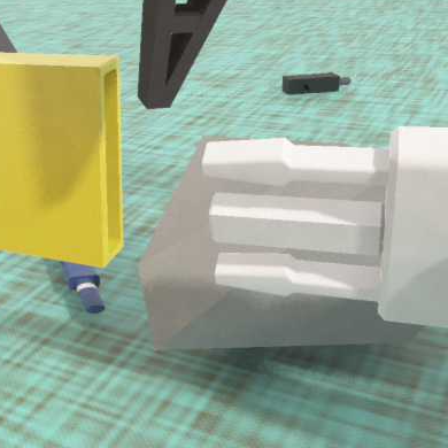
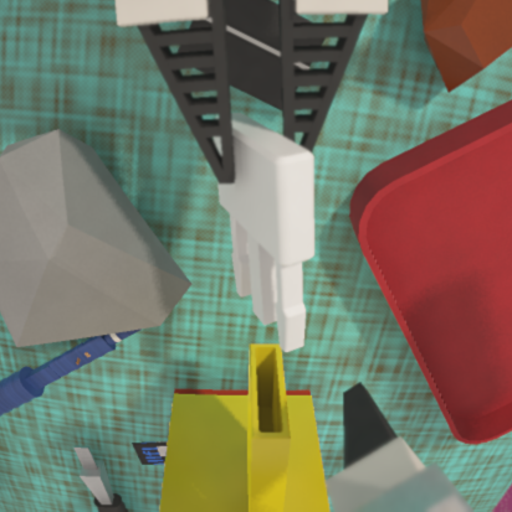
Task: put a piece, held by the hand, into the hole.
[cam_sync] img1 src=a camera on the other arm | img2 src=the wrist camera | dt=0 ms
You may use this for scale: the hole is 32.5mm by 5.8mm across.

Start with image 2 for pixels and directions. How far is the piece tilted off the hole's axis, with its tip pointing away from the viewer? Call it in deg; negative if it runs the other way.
2

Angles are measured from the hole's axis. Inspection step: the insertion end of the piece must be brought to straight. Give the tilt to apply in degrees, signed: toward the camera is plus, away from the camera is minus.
2°

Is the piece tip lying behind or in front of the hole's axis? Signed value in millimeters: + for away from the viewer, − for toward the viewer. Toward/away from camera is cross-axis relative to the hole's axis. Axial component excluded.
8

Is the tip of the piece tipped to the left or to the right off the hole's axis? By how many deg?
5 deg right

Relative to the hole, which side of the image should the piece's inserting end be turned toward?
Left

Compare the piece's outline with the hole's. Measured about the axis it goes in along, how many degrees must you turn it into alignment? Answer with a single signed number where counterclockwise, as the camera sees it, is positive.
-24 degrees

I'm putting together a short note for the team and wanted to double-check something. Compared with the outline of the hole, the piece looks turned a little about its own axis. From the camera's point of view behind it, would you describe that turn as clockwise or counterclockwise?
Counterclockwise

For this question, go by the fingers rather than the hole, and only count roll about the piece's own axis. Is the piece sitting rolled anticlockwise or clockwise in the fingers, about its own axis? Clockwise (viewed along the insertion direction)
anticlockwise
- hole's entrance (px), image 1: (112, 163)
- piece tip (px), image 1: (212, 216)
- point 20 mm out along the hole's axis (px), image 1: (230, 175)
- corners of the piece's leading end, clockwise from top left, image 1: (207, 140), (220, 263), (216, 285), (202, 162)
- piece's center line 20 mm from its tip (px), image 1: (345, 226)
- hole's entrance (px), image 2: (267, 386)
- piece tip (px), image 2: (267, 316)
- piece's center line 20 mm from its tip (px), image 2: (263, 248)
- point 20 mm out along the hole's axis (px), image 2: (271, 326)
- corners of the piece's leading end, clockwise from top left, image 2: (236, 291), (253, 286), (304, 345), (285, 352)
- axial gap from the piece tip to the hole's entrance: 17 mm
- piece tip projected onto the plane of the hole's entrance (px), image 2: (265, 366)
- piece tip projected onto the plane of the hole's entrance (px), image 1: (114, 204)

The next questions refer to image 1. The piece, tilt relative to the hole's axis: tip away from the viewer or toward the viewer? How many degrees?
5 deg toward

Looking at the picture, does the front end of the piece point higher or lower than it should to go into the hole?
lower

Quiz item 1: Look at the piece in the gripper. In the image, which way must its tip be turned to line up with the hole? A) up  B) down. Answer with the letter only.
A
